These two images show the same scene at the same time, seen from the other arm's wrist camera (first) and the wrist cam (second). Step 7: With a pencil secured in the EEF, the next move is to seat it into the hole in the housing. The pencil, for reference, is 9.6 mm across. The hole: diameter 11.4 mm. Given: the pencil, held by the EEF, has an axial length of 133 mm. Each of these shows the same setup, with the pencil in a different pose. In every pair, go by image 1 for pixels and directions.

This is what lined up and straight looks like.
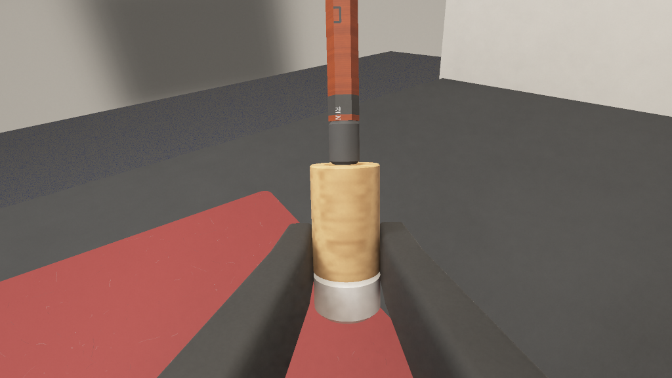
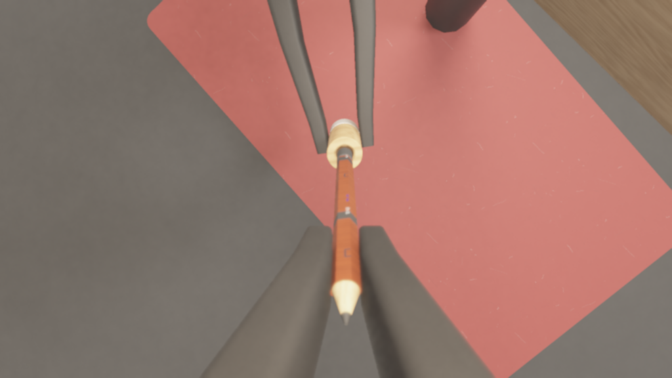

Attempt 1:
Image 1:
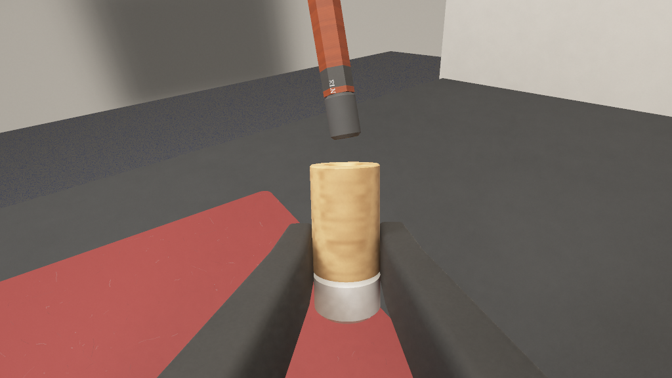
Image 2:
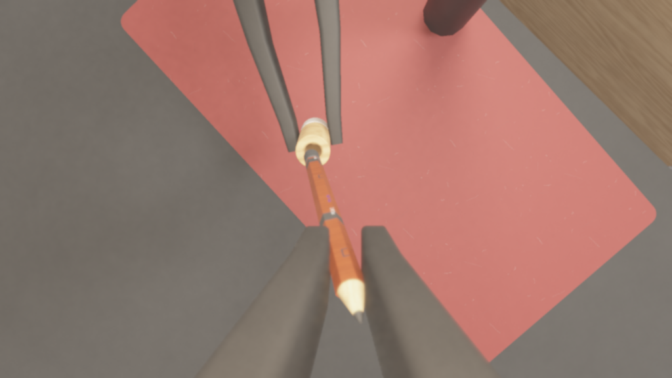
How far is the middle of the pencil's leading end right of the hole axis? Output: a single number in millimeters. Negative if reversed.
0.7
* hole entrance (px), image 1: (344, 164)
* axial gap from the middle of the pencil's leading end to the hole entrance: 8.3 mm

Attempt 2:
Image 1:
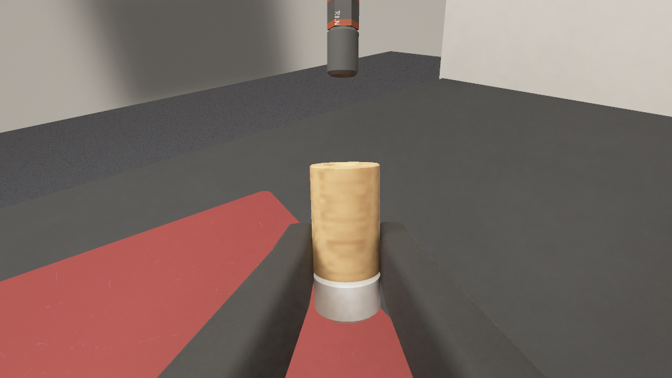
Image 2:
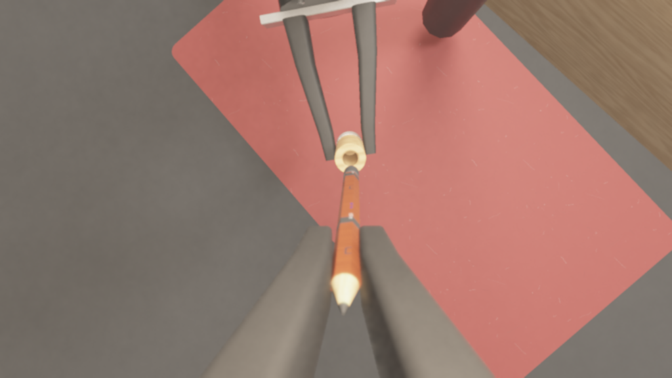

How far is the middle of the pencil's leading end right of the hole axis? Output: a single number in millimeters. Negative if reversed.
-0.1
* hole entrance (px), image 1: (344, 164)
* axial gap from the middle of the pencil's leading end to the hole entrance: 27.3 mm
